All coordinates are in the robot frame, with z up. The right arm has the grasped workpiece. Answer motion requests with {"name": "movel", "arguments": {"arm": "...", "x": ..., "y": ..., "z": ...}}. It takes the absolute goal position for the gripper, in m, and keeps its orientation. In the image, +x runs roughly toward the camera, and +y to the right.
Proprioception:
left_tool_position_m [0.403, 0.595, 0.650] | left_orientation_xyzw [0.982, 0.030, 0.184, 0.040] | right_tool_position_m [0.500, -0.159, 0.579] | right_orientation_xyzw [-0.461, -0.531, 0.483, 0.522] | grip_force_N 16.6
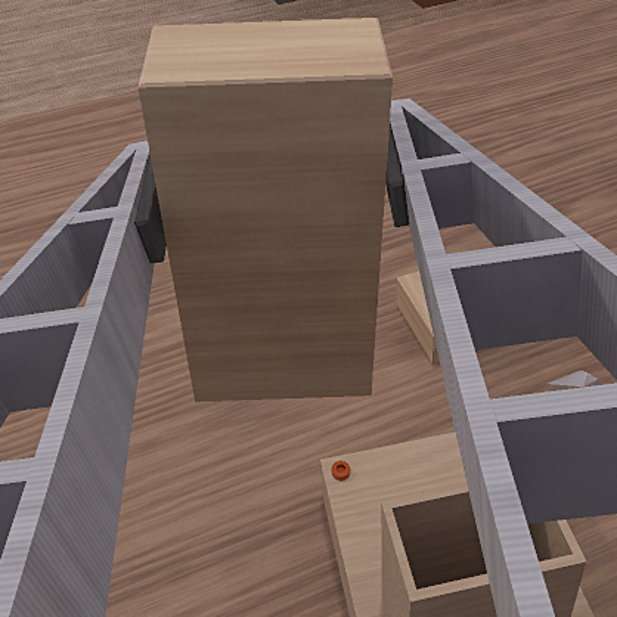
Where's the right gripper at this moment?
[0.500, -0.159, 0.579]
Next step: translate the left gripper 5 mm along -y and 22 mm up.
{"name": "movel", "arguments": {"arm": "left", "x": 0.403, "y": 0.590, "z": 0.672}}
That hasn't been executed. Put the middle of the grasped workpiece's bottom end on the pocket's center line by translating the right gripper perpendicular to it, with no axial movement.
{"name": "movel", "arguments": {"arm": "right", "x": 0.506, "y": -0.118, "z": 0.579}}
